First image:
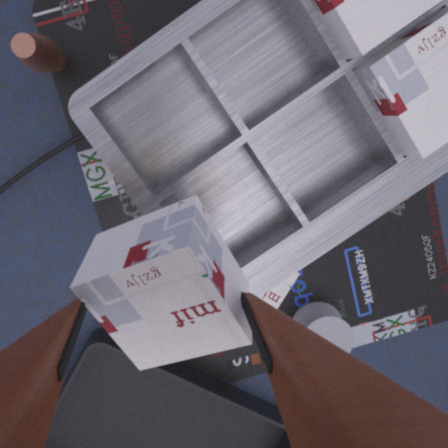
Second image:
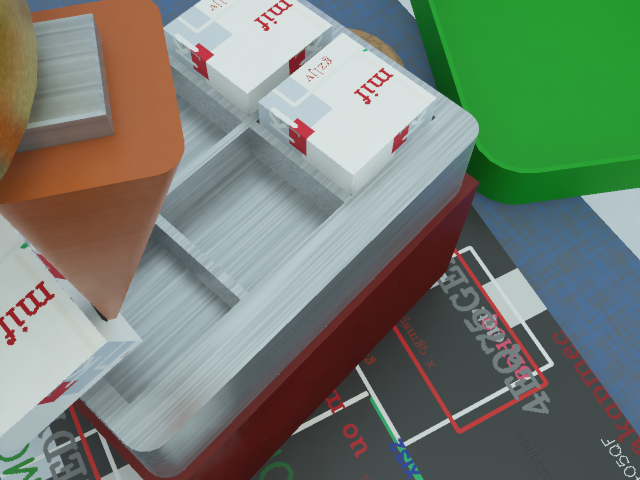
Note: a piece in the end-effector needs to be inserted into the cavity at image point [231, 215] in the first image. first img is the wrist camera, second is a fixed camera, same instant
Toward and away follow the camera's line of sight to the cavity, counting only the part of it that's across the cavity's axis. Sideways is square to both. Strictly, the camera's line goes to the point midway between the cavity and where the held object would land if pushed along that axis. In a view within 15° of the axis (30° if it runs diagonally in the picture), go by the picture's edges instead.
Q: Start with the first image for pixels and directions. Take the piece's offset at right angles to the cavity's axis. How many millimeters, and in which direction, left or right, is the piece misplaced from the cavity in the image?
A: 27.3 mm, left
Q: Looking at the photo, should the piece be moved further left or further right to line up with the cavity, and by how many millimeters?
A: Further right, 27.3 mm
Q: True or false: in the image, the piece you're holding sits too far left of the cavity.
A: True
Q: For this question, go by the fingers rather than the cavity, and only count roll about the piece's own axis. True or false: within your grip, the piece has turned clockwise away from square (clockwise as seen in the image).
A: False
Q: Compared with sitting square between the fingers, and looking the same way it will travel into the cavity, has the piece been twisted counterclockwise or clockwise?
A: counterclockwise
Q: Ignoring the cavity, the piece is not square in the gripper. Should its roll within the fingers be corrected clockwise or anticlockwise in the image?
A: Clockwise
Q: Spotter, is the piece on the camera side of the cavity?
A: No
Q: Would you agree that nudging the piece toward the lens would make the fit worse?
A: No
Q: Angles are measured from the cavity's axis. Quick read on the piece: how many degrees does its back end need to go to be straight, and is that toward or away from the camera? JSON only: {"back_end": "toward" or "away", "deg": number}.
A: {"back_end": "toward", "deg": 15}
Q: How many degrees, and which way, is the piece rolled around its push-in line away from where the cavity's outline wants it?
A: 6° clockwise.
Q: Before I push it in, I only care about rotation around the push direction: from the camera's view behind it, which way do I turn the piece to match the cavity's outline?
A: Counterclockwise
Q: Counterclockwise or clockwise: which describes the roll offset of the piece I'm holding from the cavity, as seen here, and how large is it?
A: Clockwise, 6°.
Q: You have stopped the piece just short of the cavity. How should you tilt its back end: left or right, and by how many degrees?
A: Right, 16°
